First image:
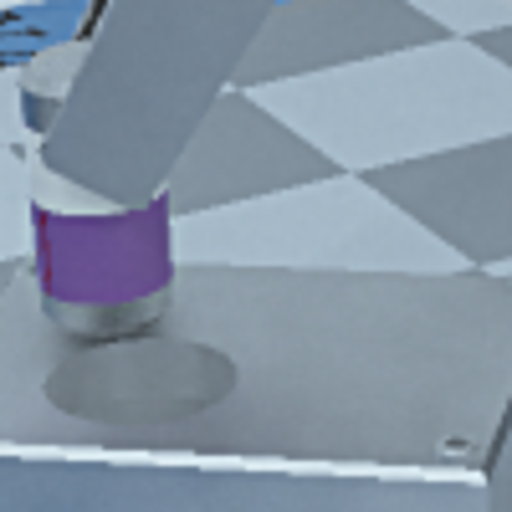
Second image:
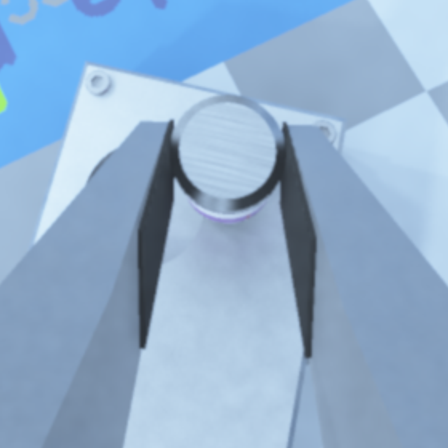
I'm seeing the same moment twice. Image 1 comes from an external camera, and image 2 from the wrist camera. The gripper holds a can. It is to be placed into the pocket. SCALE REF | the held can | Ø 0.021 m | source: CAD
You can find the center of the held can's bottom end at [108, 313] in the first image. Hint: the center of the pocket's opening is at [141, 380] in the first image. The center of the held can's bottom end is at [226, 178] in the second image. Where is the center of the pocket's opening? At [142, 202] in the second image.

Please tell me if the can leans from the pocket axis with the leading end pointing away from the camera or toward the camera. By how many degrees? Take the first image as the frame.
0°
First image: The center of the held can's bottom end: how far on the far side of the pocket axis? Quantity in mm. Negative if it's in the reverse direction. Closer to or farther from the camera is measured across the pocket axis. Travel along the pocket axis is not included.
20.5
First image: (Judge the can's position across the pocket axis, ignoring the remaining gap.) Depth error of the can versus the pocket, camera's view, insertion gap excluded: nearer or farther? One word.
farther
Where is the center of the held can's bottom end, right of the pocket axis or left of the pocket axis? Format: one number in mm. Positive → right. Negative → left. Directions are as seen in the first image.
-4.2
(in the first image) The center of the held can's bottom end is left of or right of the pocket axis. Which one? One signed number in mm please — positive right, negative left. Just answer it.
-4.2
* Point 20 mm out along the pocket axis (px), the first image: [131, 256]
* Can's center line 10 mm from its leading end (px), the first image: [103, 252]
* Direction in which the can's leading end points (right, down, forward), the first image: [0.07, 0.80, 0.59]
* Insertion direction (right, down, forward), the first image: [0.07, 0.80, 0.59]
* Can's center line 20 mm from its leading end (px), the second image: [227, 166]
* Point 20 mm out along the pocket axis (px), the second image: [130, 194]
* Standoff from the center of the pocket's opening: 2.1 mm
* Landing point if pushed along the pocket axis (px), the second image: [226, 179]
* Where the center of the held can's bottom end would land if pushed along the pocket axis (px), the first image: [109, 325]
